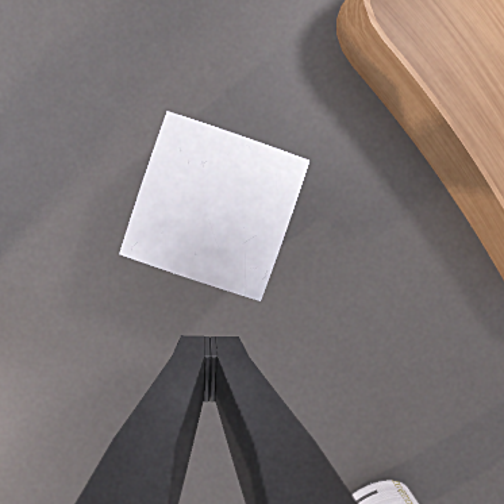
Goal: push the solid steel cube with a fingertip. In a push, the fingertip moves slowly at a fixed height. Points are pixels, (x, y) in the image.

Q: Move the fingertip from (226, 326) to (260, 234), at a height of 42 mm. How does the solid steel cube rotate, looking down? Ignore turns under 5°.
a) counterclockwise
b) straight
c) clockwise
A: a
